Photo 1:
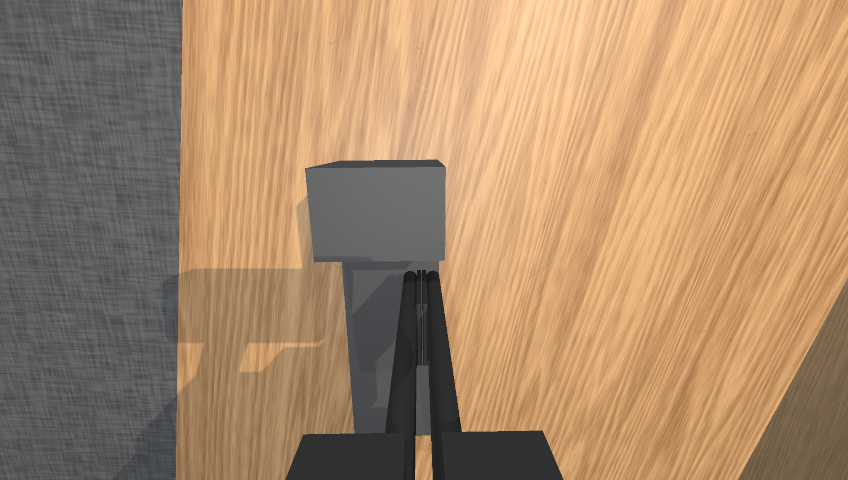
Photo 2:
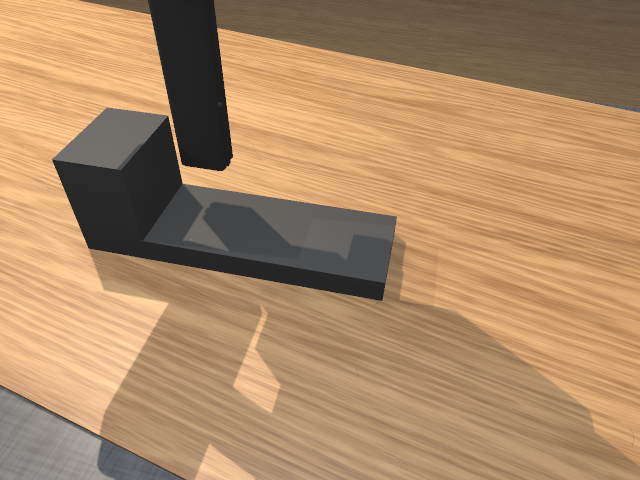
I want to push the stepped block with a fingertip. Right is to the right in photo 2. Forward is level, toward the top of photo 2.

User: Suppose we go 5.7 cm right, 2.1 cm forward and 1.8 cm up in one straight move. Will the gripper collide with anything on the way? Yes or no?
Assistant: No
